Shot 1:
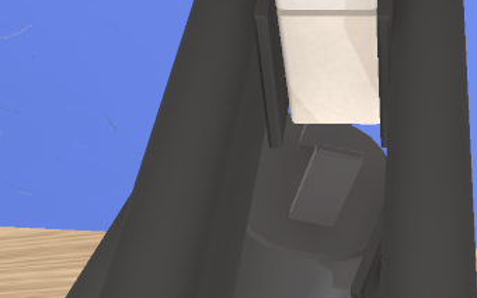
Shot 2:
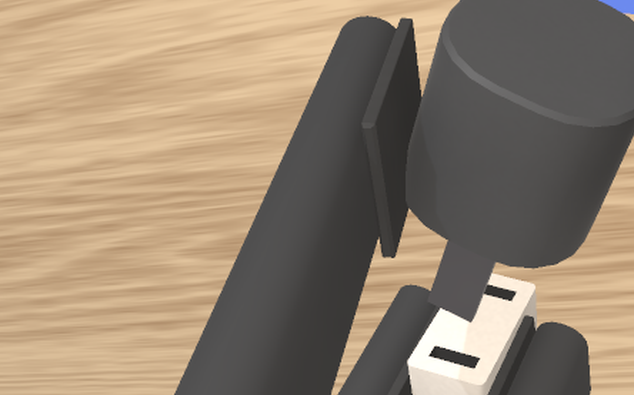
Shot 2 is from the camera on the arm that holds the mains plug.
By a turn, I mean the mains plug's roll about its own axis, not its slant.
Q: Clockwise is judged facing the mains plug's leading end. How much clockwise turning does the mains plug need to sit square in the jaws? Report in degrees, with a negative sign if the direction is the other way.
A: +17
